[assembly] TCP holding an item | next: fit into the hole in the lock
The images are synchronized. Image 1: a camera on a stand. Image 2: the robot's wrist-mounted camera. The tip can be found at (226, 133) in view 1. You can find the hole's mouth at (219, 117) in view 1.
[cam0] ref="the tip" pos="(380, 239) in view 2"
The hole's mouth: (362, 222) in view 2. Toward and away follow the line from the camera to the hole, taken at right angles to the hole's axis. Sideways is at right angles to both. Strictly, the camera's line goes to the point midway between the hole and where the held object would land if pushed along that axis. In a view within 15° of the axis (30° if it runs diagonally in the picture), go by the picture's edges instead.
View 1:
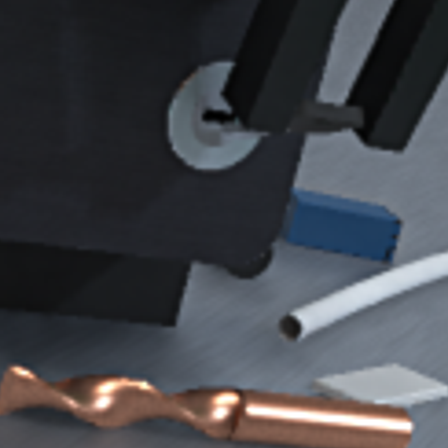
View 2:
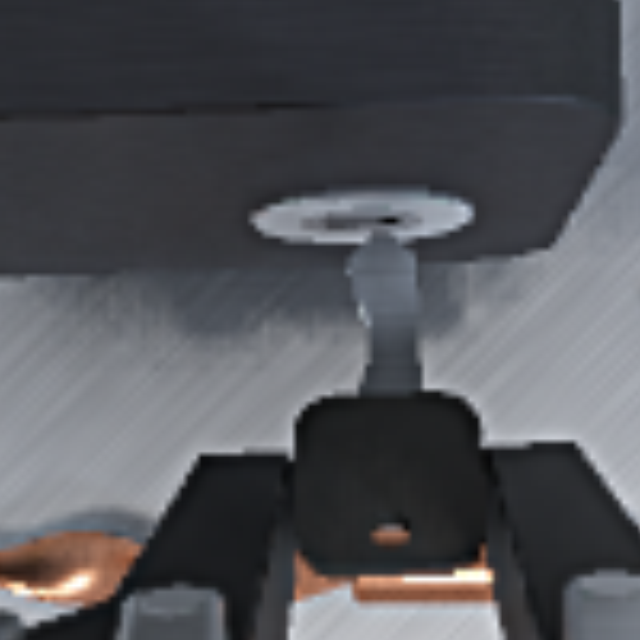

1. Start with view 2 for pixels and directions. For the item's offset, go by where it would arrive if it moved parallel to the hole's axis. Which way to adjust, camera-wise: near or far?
Near.
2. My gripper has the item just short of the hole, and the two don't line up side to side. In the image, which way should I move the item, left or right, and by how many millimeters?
Left, 2.0 mm
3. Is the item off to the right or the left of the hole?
It's off to the right.
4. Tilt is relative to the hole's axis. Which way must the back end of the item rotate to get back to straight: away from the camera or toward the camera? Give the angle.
Away from the camera, 23°
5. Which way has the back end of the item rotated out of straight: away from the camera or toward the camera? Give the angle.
Toward the camera, 23°
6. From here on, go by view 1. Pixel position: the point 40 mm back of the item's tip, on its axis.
(333, 111)
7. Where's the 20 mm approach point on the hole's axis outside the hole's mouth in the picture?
(264, 144)
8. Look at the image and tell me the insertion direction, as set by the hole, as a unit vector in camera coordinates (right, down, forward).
[-0.44, -0.28, 0.85]
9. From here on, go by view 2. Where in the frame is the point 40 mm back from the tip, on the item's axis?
(392, 571)
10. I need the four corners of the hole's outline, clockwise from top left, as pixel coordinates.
(323, 220), (400, 218), (400, 223), (324, 226)
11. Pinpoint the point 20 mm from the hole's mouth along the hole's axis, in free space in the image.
(368, 402)
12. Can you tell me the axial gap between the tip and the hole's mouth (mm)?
1.4 mm
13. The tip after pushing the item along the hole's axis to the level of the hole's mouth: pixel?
(380, 226)
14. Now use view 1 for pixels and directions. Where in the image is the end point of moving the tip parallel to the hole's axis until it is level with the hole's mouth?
(223, 131)
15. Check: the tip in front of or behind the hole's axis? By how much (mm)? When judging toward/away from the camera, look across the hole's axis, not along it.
behind, 2.8 mm
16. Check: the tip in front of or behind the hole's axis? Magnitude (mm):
behind, 2.8 mm
